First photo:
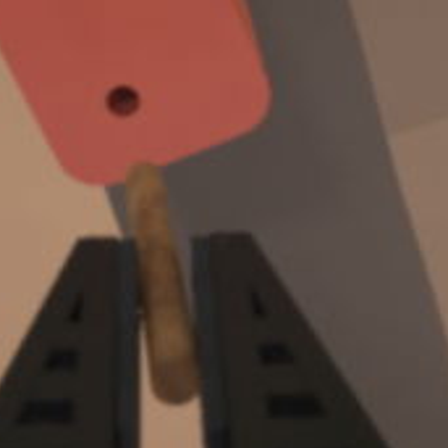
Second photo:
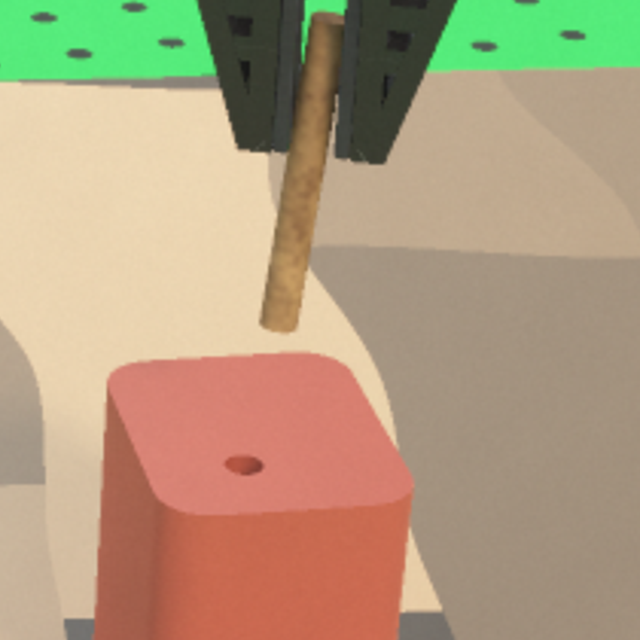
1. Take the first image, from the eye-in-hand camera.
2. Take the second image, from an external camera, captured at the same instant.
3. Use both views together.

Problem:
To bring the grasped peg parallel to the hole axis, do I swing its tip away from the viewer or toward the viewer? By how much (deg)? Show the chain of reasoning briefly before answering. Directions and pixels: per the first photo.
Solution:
Tip at (143, 178)
30 mm back along its center line: (168, 330)
If it were straight, that would be at (145, 359)
The difference has a component of 27.3 px toward the viewer
At about 9.41 px/mm, that's 27.3 / 9.41 = 2.9 mm
Its tail end leans asin(2.9 / 30) = 6° that way, so its tip points away from the viewer
So: toward, 6 deg

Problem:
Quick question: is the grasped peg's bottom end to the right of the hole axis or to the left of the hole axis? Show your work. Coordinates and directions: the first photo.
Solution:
Tip at (143, 178), hole at (123, 101)
Gap along the axis ≈ 19.1 mm
Pushed straight in, it lands at (142, 102)
Its miss has a component of 19.8 px to the right
Scale that way ≈ 7.37 px/mm
Offset = 19.8 / 7.37 = 2.7 mm
So: right
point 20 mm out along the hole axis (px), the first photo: (120, 182)
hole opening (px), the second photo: (244, 465)
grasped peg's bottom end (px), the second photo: (278, 325)
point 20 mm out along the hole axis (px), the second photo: (255, 314)
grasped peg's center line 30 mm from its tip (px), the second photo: (319, 79)
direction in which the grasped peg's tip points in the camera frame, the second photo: [-0.10, 0.90, 0.42]
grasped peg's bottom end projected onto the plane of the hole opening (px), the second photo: (266, 468)

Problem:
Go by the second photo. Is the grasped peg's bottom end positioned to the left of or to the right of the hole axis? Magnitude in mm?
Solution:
right, 2.6 mm

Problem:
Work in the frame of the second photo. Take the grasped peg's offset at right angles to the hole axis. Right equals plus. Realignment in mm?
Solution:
-2.6 mm

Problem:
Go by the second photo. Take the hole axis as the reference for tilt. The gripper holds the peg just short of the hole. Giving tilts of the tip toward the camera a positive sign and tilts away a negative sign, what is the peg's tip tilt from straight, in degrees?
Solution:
+5°

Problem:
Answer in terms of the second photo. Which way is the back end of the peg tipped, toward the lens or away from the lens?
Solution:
Away from the lens
